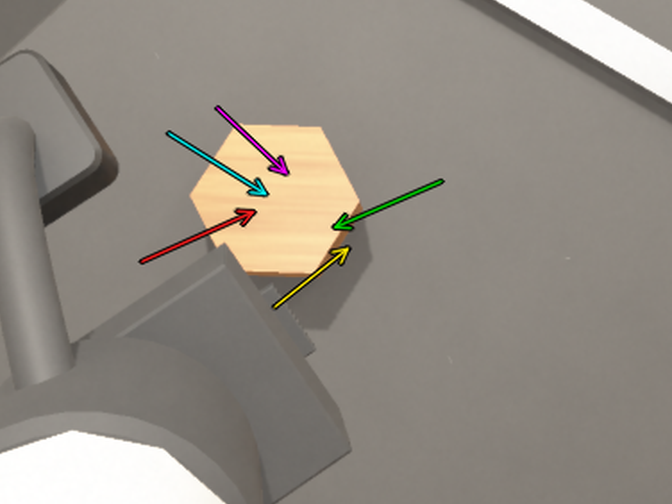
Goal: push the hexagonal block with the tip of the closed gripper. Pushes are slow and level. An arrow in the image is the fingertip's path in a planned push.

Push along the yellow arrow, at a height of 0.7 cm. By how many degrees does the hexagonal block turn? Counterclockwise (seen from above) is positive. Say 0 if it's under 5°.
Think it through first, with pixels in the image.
The push goes from (274, 306) to (347, 248).
In the image, it goes mostly right.
The center of mass is at (278, 202).
The push's line passes below the center of mass.
Pushing right, below the center of mass, turns it counterclockwise.
Answer: 21
